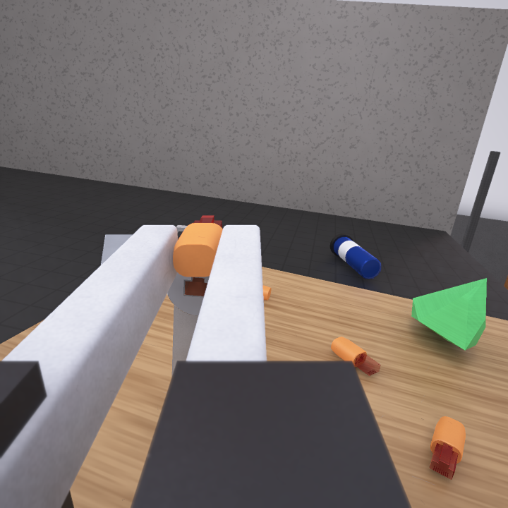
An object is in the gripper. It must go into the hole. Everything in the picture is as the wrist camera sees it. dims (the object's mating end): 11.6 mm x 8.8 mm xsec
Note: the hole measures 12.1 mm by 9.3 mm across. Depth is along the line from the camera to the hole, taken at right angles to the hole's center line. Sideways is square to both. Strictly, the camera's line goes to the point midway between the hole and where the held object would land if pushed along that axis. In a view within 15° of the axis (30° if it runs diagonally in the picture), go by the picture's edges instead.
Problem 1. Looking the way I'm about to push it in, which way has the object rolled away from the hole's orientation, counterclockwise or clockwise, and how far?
Counterclockwise, 6°.
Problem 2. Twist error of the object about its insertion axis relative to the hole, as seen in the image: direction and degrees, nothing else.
counterclockwise 6°
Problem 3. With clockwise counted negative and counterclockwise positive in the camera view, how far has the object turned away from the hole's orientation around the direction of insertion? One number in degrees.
+6°
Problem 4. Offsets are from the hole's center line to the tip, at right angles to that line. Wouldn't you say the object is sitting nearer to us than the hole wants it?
Yes
